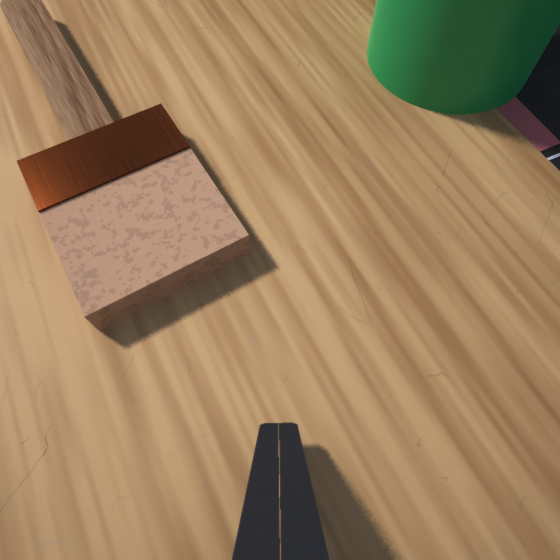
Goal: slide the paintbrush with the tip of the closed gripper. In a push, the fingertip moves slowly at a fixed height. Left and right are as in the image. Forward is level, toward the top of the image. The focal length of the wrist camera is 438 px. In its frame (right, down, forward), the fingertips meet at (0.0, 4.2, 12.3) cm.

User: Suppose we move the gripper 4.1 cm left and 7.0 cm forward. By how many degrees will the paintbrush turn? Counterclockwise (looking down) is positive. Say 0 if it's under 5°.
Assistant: 0
